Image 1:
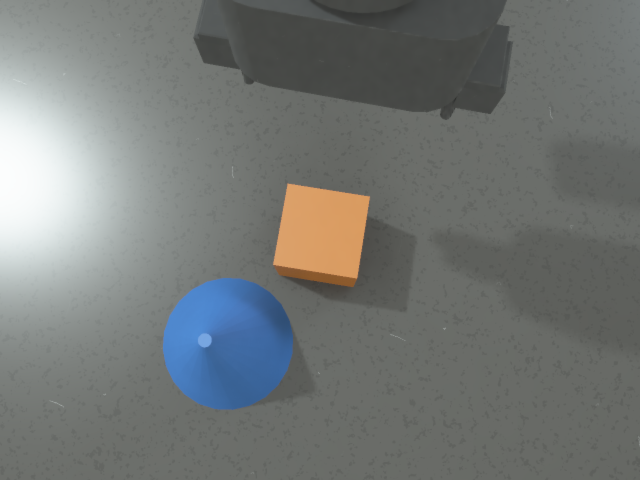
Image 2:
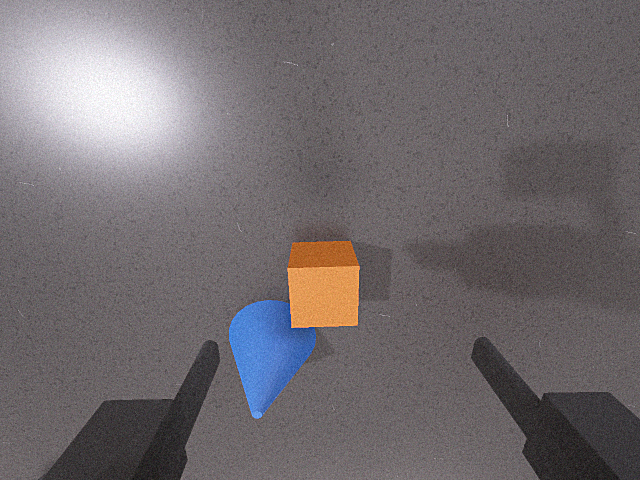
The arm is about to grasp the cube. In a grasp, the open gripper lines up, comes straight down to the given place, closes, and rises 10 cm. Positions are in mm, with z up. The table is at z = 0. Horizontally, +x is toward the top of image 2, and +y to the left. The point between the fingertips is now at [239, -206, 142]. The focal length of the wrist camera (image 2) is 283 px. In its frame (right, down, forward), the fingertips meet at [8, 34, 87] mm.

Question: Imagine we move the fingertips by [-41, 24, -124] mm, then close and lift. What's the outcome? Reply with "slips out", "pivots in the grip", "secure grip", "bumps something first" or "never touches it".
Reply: bumps something first
